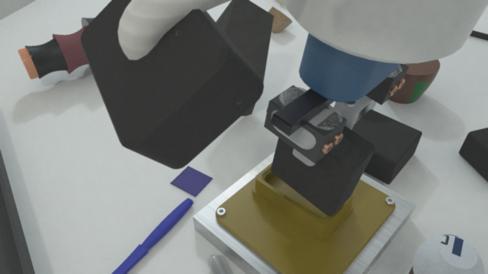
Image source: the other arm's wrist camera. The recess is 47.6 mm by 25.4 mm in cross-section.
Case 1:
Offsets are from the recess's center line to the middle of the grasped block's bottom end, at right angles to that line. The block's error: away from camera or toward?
Toward the camera.
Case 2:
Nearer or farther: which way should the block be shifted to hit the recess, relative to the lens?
Farther
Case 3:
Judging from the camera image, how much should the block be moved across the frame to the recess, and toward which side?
3.5 mm toward the left
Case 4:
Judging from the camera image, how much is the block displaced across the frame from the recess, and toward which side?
3.5 mm toward the right
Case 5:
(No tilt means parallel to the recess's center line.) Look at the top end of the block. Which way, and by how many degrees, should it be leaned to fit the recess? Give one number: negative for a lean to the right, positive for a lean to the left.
+7.2°
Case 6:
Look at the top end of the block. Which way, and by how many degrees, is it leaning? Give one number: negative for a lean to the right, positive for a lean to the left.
-7.2°
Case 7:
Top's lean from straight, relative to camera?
3.4° toward the camera.
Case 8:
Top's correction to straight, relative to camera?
3.4° away from the camera.
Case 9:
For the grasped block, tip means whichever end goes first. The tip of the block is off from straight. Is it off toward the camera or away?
away
